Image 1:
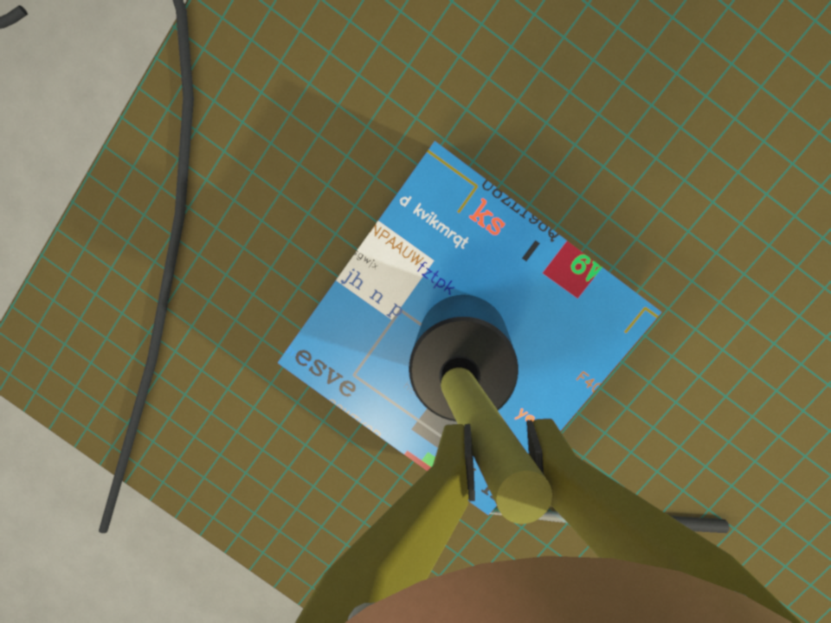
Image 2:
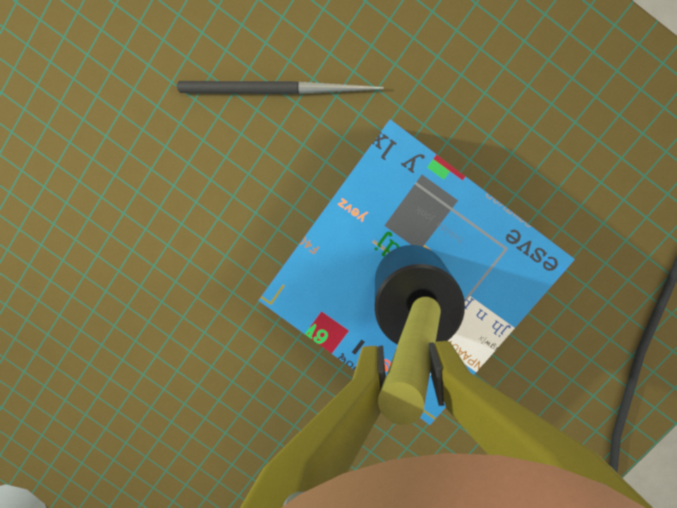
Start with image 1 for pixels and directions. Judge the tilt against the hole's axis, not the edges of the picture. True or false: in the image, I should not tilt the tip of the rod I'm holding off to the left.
True

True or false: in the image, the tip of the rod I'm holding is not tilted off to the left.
False

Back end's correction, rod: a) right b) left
b
